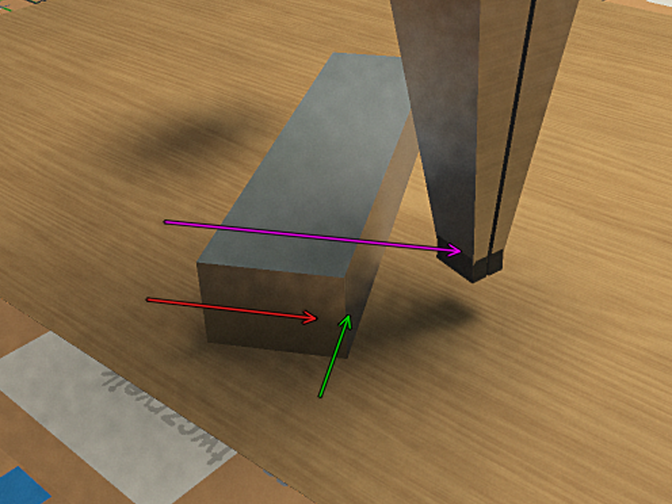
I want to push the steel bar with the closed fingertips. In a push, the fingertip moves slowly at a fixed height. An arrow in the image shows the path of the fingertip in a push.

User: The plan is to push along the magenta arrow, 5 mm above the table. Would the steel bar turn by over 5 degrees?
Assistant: Yes.
